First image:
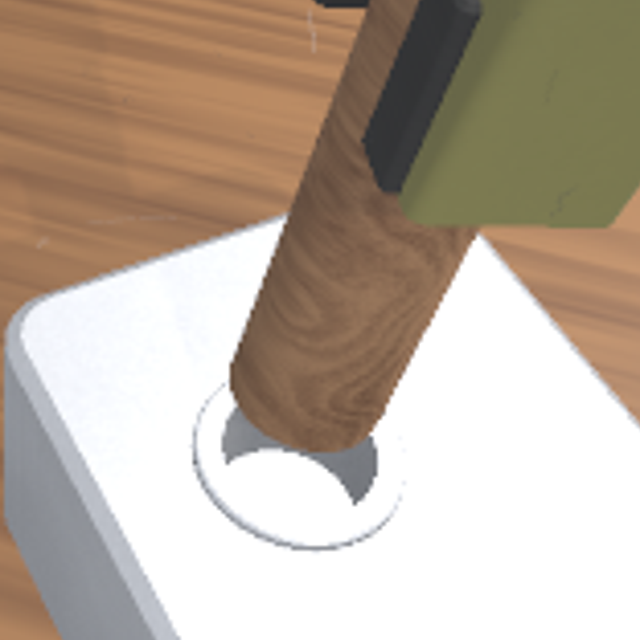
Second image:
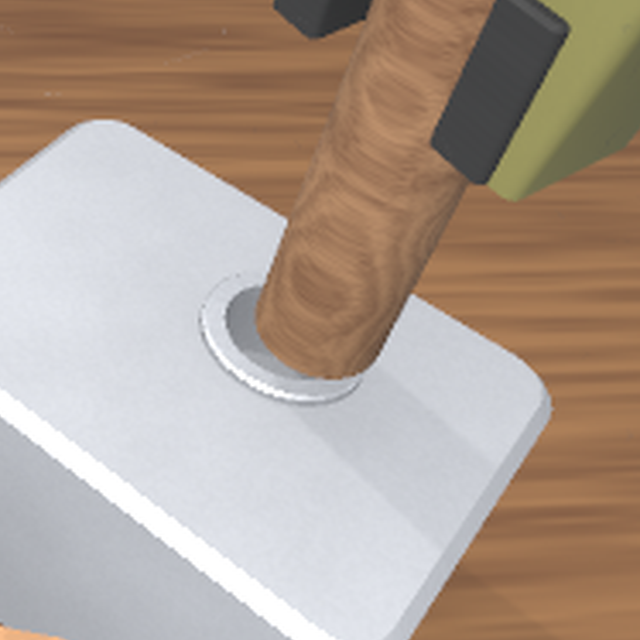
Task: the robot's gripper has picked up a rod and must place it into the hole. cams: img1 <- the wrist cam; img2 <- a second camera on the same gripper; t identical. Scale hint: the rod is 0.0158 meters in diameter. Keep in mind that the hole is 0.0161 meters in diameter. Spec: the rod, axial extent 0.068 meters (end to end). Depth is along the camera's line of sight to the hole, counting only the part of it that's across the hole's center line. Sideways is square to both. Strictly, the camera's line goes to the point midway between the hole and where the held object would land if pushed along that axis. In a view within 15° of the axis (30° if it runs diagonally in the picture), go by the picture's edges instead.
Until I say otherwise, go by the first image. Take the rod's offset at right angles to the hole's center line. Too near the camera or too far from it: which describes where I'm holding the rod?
Too far from it.
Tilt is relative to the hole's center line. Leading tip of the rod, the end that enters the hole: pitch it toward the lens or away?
Away
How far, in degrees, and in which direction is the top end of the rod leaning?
5° to the right
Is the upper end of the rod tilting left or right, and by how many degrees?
Right, 5 degrees
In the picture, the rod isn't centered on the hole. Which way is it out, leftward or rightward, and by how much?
Leftward, 1.3 mm
